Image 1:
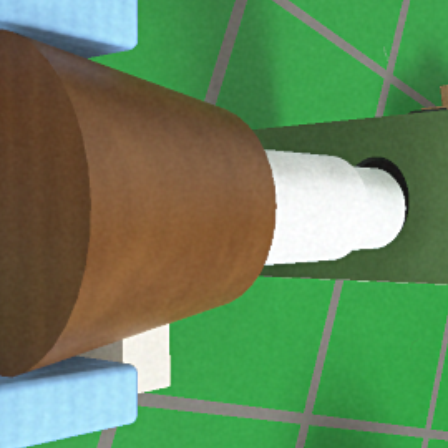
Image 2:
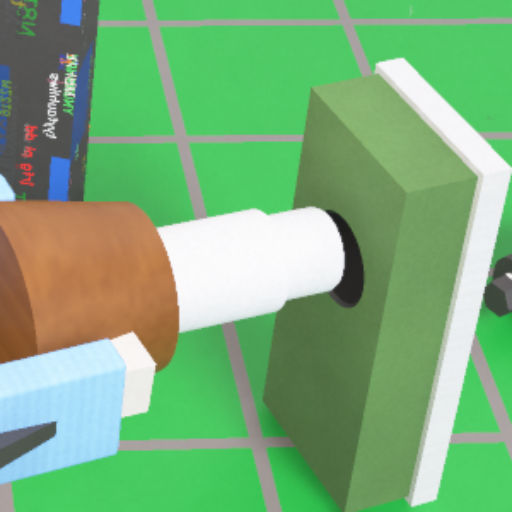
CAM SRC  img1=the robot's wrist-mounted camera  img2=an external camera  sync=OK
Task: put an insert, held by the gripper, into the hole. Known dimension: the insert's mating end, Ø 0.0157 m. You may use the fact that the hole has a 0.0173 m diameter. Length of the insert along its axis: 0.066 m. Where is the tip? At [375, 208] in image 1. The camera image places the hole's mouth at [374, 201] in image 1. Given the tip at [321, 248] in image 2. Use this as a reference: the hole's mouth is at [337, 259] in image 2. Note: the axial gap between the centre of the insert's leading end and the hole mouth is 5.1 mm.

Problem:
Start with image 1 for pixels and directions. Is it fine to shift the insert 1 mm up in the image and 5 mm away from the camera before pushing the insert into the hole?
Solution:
No. Swing the insert's tail end 3° away from the camera, pivoting on its tip. Then make that move, and slide it straight in.
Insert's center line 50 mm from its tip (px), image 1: [124, 206]
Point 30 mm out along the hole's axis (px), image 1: [247, 195]
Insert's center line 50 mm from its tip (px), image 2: [75, 299]
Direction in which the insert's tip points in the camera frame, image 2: [0.92, -0.15, 0.37]
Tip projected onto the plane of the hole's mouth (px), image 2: [346, 242]
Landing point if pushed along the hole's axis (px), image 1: [393, 209]
